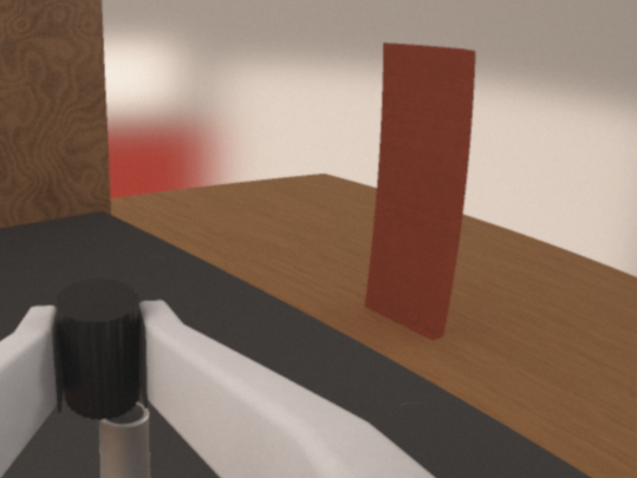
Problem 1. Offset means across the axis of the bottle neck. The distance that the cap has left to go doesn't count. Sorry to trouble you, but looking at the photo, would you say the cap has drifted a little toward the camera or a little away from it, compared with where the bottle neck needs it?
toward

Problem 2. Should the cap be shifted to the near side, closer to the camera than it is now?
No

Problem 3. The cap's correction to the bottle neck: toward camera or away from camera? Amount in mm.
Away from camera, 4.3 mm.

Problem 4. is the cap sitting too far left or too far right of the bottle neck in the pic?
too far left

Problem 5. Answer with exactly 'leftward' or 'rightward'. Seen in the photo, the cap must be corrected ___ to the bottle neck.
rightward

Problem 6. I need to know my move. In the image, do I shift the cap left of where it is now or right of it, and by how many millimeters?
Right of it, 5.0 mm

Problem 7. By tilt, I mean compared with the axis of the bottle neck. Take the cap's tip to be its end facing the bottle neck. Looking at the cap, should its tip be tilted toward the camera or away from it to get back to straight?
toward

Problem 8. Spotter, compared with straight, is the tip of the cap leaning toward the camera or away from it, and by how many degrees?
Away from the camera, 10°

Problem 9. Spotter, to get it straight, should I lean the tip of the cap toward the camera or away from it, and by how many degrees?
Toward the camera, 10°
